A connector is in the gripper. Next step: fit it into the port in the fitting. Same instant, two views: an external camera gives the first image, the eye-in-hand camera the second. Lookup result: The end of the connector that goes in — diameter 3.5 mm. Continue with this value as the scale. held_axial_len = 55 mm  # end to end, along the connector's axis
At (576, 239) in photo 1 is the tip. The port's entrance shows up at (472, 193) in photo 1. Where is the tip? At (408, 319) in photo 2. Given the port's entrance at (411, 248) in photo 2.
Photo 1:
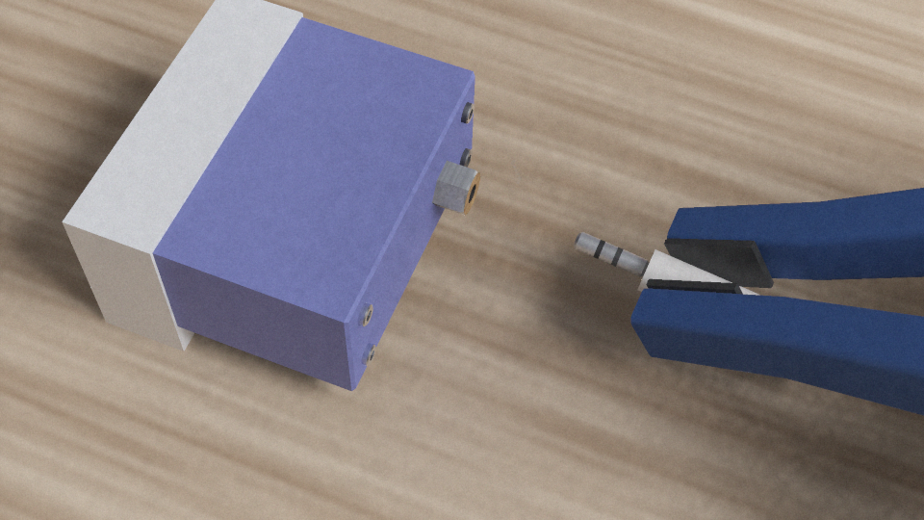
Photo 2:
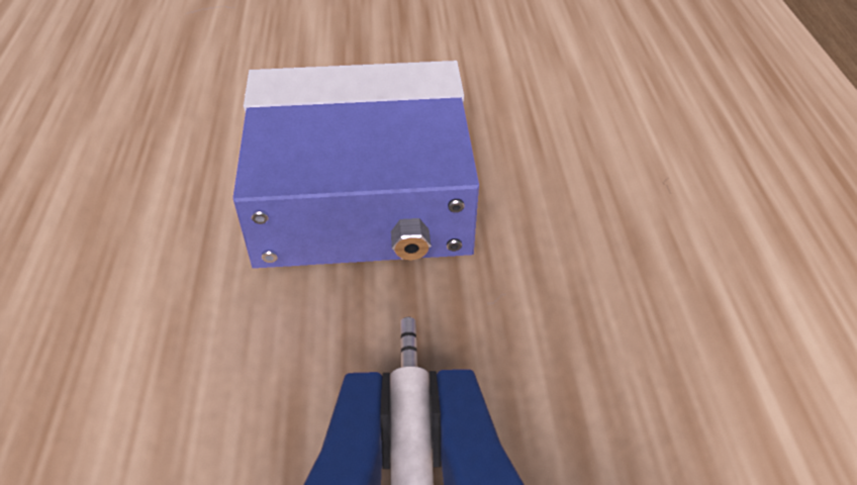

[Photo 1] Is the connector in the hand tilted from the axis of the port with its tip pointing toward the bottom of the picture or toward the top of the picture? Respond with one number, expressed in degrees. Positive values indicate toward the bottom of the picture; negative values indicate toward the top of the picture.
-5
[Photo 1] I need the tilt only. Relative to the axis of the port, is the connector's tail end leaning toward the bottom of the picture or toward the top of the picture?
Down
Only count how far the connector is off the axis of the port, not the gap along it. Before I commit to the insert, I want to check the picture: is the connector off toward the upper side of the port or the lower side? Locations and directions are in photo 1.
It's off toward the lower side in the picture.
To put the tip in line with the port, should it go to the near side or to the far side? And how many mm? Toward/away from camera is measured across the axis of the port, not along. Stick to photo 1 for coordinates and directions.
Far side, 1.3 mm
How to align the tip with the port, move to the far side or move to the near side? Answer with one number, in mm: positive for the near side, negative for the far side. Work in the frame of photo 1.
-1.3
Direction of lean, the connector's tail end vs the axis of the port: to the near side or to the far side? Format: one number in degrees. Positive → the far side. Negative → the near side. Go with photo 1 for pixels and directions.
3
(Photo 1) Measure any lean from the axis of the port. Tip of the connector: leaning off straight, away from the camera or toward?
Toward
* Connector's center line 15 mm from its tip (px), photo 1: (651, 271)
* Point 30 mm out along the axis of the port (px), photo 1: (623, 244)
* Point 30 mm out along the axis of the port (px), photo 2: (421, 350)
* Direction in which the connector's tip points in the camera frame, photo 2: [-0.04, -0.79, 0.61]
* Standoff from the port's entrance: 21.6 mm
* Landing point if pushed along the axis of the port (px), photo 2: (402, 248)
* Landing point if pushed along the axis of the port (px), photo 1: (467, 202)
